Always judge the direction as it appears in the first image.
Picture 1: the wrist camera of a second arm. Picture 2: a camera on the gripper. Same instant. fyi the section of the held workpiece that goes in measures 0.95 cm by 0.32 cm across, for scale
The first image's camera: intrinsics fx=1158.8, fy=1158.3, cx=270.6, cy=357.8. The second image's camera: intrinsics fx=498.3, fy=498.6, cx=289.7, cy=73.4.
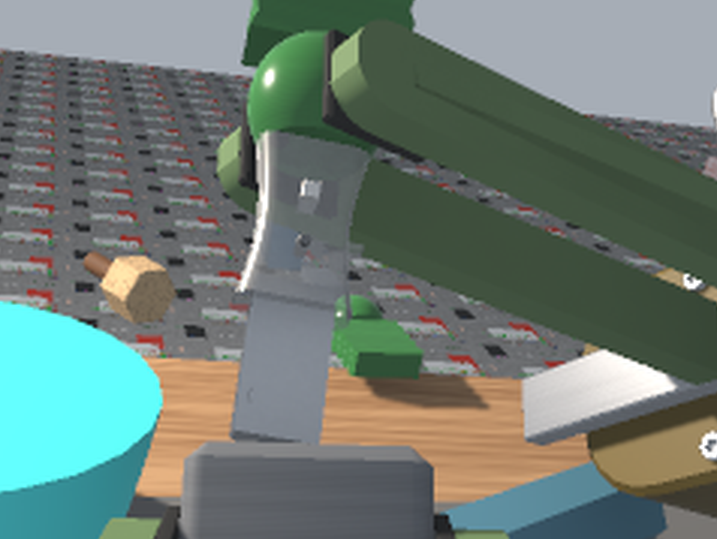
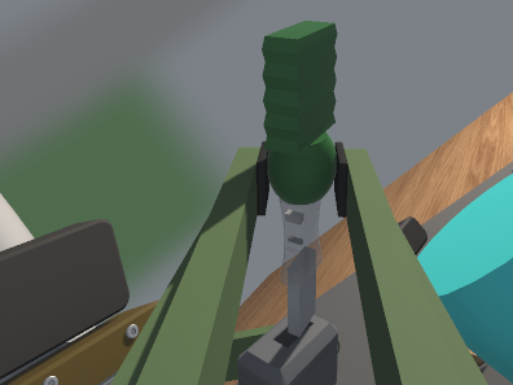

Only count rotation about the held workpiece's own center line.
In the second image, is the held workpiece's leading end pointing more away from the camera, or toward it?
away
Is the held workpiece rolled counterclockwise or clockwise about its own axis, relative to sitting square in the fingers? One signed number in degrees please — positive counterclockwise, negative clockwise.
26
